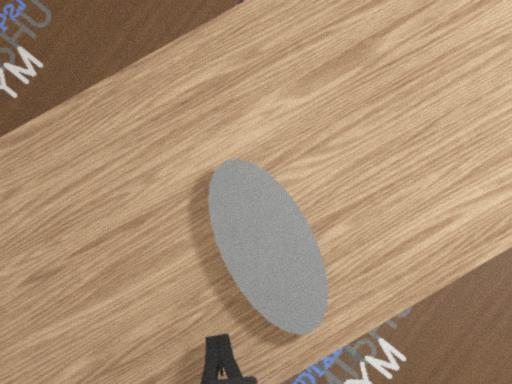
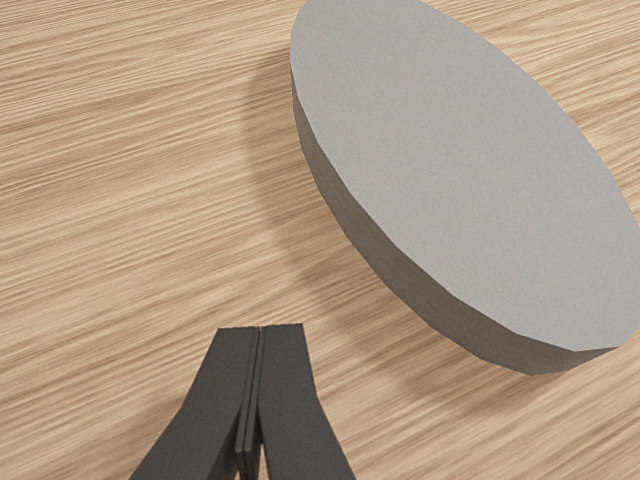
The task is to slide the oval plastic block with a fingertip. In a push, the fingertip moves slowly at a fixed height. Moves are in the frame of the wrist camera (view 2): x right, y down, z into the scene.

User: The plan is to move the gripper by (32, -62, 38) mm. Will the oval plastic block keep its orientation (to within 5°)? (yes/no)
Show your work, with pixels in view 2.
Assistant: The push goes from (262, 343) to (385, 105).
In view 2, it goes mostly up.
The center of mass is at (425, 136). Projected to the push's height, it's at (429, 123).
The push's line passes left of the center of mass.
Pushing up, left of the center of mass, turns it clockwise.
Answer: no

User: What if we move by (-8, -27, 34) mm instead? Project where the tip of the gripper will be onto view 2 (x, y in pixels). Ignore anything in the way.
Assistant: (253, 220)
